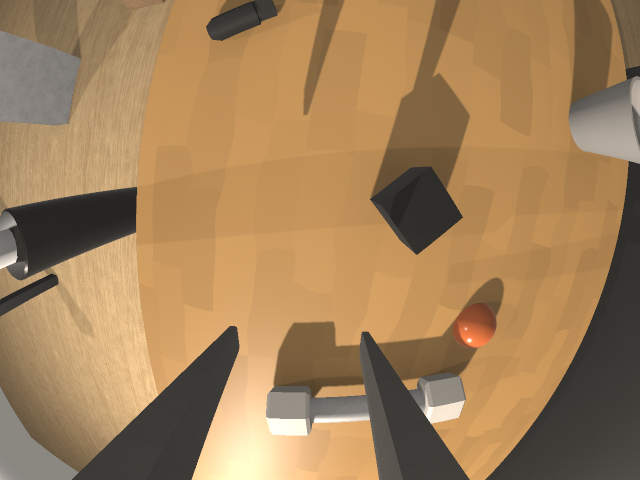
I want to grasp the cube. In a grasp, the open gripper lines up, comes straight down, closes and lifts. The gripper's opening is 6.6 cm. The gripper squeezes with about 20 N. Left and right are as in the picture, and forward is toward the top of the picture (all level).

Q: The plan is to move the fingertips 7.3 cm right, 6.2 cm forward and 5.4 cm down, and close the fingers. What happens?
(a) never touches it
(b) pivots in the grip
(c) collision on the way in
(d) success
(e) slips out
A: d

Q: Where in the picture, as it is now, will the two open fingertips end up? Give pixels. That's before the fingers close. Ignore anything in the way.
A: [365, 209] and [455, 214]
